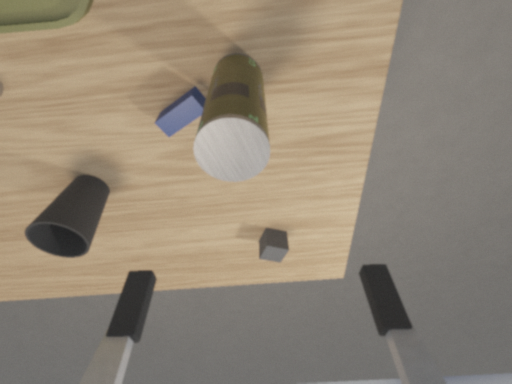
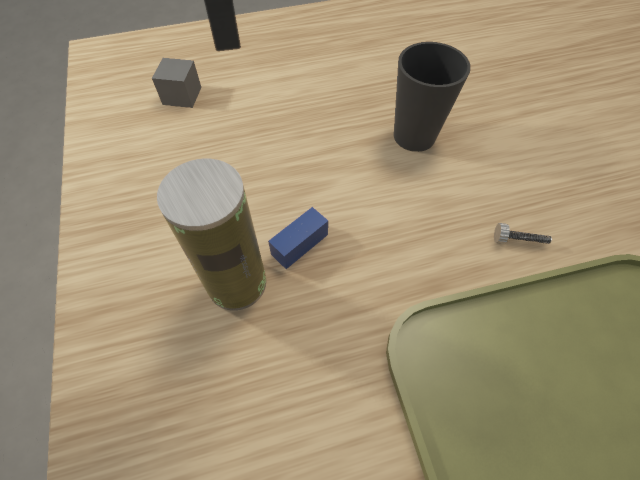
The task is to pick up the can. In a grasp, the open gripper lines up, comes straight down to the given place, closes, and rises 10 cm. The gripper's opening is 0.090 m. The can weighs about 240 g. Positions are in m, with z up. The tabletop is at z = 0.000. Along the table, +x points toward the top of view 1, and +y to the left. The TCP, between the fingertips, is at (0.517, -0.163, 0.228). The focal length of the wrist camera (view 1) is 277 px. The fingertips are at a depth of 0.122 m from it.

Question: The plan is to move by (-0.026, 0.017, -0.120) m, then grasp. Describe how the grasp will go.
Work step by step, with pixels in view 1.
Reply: Open fingertips: (179, 160) and (288, 158)
Their height above the table: 0.109 m
Way in: clear.
The fingers overlap it by 0.025 m from their tips.
They meet a corner or a slope.
That's too steep for friction to hold.
Answer: It slips out as the fingers close.
